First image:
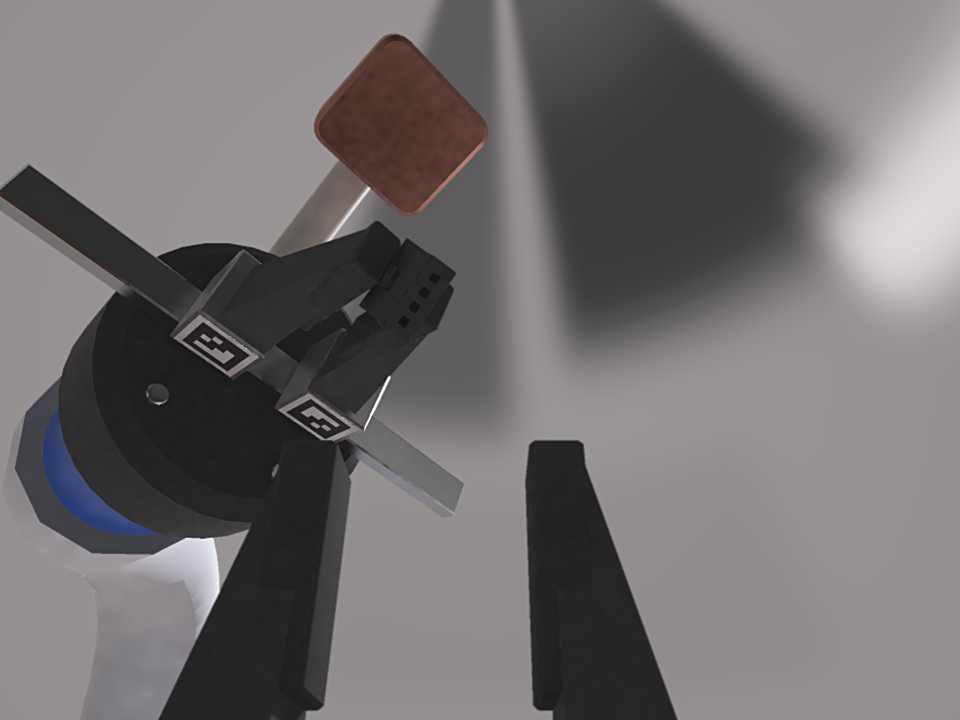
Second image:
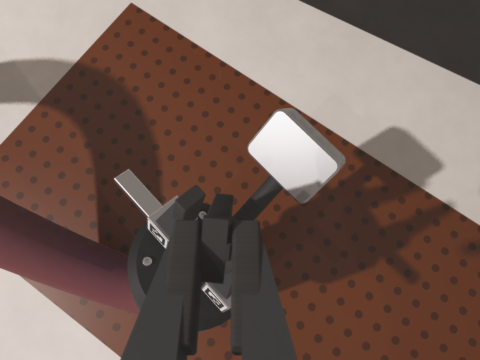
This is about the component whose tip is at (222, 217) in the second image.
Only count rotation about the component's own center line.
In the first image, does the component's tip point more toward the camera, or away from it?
Toward
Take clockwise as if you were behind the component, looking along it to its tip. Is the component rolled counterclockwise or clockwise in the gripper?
Clockwise
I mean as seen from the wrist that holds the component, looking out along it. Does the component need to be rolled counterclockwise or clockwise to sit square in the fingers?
Counterclockwise
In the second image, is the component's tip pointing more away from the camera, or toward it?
Away
